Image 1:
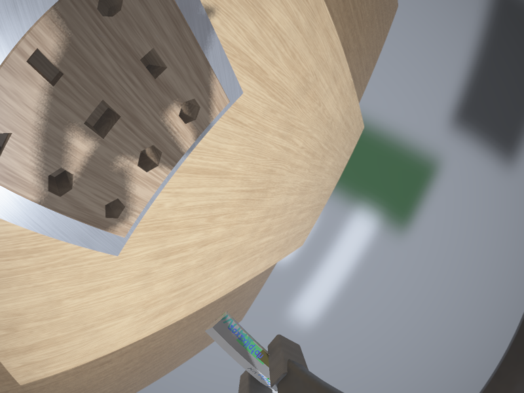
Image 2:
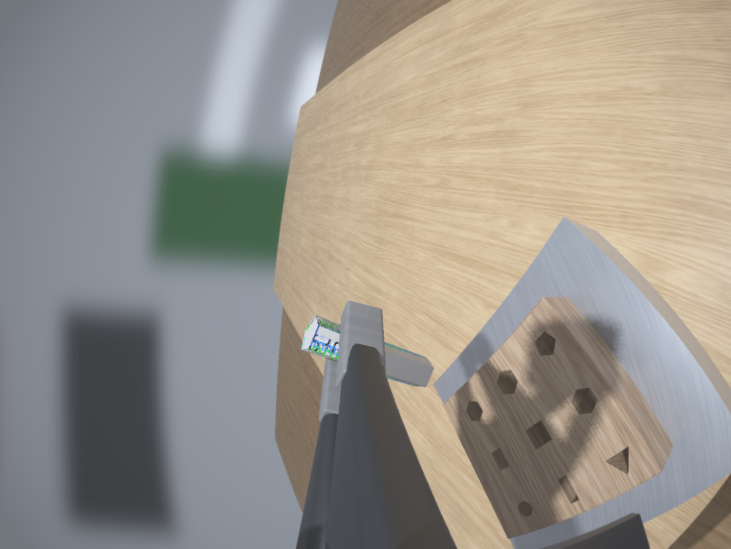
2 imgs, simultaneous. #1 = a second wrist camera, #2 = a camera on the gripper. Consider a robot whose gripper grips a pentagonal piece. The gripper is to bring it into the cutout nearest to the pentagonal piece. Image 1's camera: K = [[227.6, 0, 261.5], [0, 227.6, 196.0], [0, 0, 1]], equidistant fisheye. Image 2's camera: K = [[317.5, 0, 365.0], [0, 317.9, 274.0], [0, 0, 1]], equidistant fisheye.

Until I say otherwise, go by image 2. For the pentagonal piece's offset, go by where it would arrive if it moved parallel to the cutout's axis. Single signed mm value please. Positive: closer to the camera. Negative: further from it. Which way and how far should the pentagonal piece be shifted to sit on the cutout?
2
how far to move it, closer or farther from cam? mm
closer, 2 mm
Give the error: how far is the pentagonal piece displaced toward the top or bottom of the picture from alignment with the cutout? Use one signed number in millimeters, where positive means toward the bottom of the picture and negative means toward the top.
+2 mm
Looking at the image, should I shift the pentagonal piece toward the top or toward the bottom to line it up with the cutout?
Shift it toward the top of the image.
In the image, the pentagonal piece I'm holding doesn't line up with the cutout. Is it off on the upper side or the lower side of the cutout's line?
lower
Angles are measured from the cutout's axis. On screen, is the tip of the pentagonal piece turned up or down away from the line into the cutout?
down
